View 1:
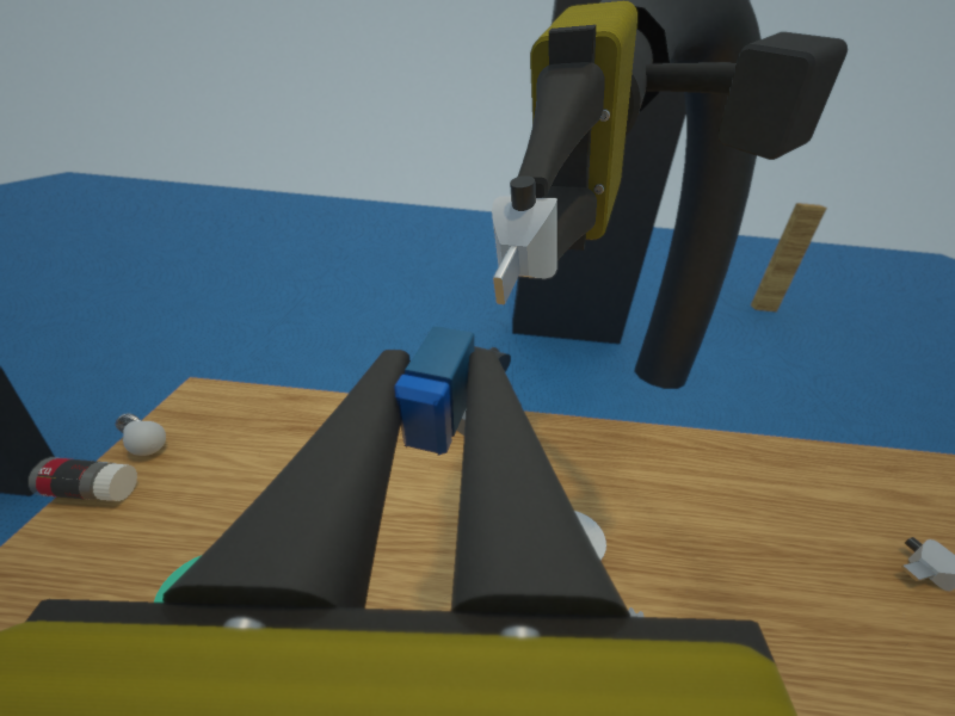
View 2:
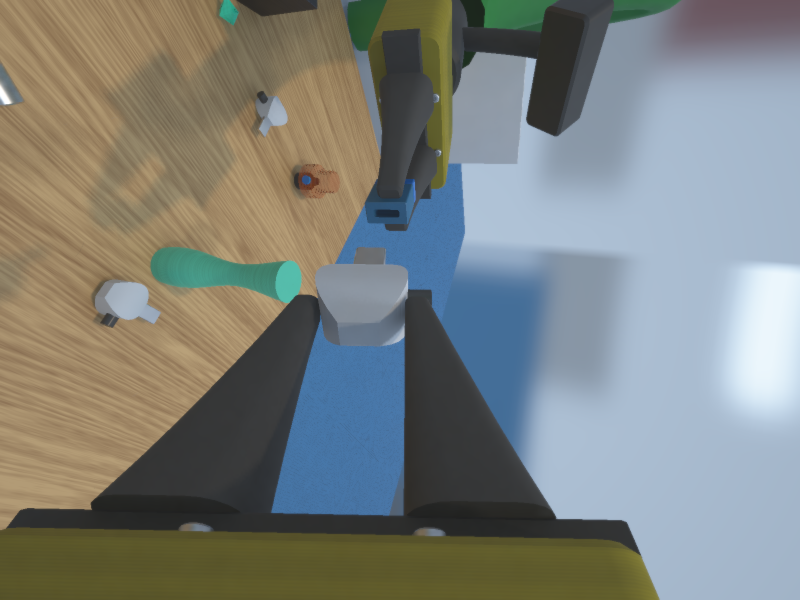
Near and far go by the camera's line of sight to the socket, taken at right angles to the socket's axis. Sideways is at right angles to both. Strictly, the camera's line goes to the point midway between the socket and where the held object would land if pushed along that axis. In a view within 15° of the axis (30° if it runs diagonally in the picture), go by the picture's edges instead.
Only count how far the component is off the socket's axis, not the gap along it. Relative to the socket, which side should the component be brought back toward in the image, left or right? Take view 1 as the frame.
Left
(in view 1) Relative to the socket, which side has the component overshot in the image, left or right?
Right
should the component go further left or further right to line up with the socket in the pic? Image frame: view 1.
further left
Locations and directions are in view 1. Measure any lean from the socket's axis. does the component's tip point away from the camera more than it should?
yes
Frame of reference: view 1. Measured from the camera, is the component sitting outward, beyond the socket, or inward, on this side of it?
Inward
